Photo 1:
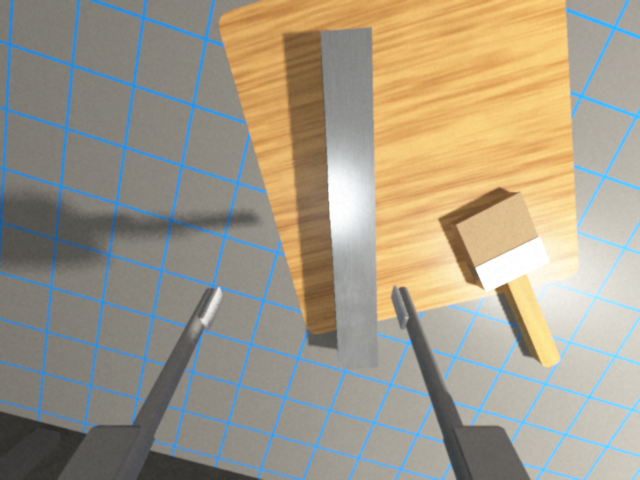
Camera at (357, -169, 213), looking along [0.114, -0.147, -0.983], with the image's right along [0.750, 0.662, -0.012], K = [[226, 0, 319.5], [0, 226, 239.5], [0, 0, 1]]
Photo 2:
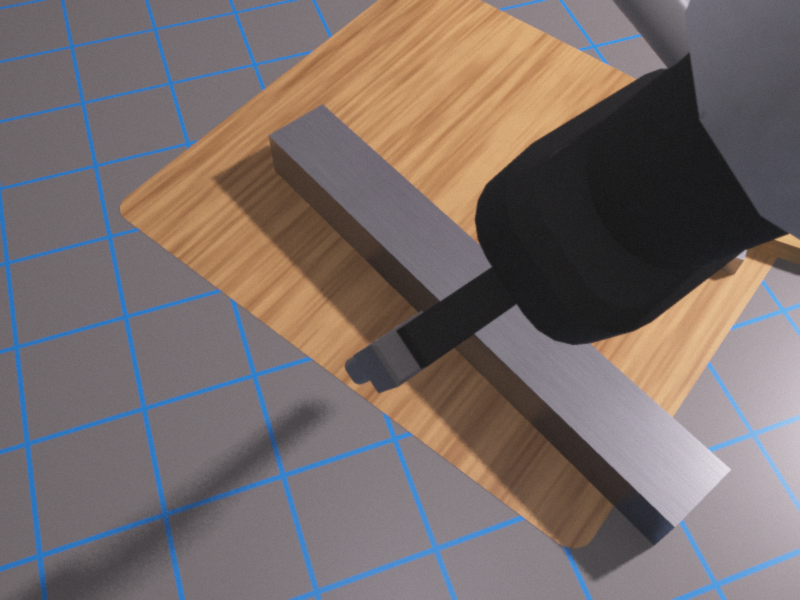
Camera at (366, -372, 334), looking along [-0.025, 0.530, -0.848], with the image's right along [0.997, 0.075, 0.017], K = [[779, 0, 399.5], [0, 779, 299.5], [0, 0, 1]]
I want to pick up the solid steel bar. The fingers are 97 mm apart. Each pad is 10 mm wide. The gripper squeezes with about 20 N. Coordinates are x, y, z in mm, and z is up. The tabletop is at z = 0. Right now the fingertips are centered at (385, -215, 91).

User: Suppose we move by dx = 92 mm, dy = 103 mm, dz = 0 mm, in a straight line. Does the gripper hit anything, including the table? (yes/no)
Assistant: no
